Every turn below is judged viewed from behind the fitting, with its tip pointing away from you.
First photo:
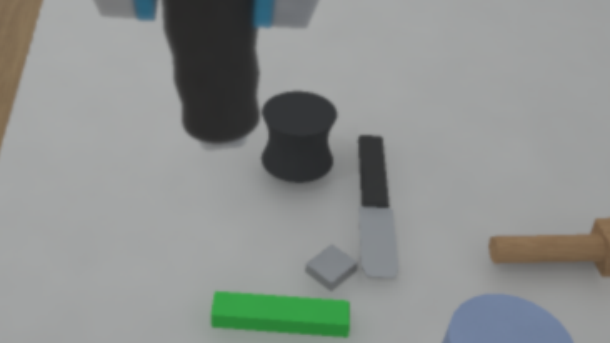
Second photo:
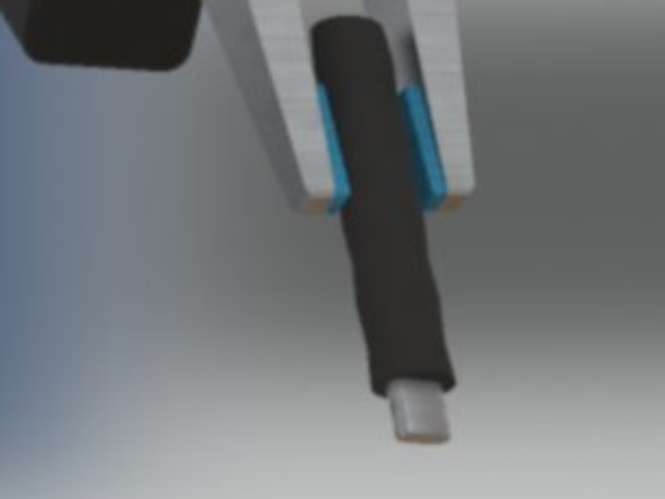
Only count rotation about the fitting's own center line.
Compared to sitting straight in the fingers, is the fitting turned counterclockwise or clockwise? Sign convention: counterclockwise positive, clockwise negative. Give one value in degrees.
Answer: +9
